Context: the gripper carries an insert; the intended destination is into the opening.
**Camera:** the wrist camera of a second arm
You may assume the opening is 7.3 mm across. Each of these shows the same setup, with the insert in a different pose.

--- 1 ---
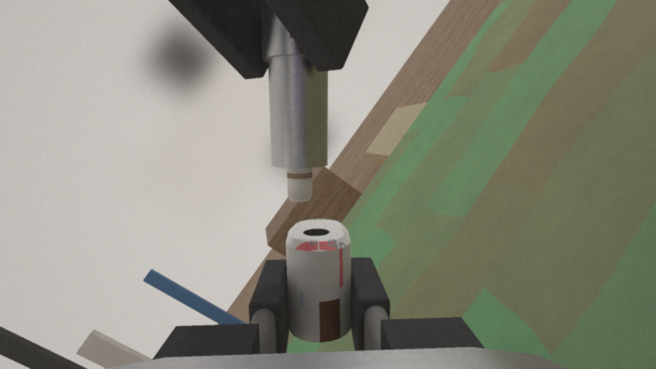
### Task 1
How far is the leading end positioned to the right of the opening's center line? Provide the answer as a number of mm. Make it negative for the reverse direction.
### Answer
-4.2
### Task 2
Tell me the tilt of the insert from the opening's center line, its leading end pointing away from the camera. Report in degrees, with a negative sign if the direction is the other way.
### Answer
0
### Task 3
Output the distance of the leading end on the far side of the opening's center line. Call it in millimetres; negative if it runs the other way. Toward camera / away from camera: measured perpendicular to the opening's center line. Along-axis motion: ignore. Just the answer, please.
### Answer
-3.6
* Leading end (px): [299, 200]
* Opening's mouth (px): [316, 232]
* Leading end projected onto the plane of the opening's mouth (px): [301, 236]

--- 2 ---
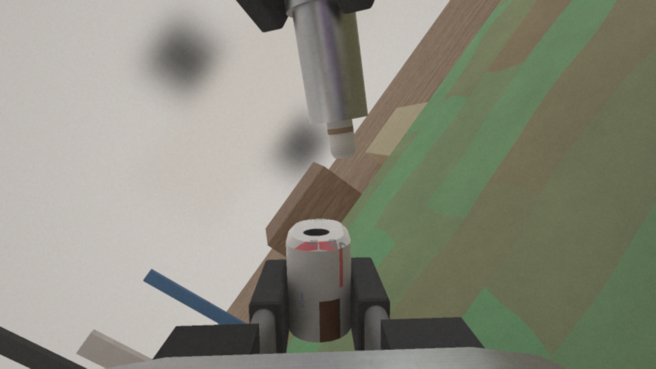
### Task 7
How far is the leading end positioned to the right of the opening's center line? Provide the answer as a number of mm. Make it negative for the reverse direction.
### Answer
7.6
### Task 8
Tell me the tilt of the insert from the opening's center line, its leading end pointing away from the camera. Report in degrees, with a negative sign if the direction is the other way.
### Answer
3
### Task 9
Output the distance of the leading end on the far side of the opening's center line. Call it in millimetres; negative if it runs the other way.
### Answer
-5.6
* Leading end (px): [344, 156]
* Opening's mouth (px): [316, 232]
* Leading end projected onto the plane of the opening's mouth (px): [345, 237]

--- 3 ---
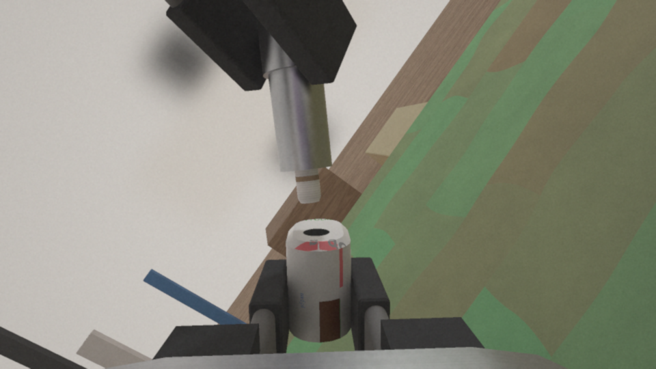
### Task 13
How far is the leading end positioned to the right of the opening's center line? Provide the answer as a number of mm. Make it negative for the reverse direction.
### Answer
-1.6
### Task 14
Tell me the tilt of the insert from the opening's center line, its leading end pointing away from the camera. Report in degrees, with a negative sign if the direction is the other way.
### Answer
-5
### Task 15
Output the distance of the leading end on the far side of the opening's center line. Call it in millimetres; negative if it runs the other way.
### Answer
1.8
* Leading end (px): [310, 201]
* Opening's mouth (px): [316, 232]
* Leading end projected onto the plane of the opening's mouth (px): [310, 230]
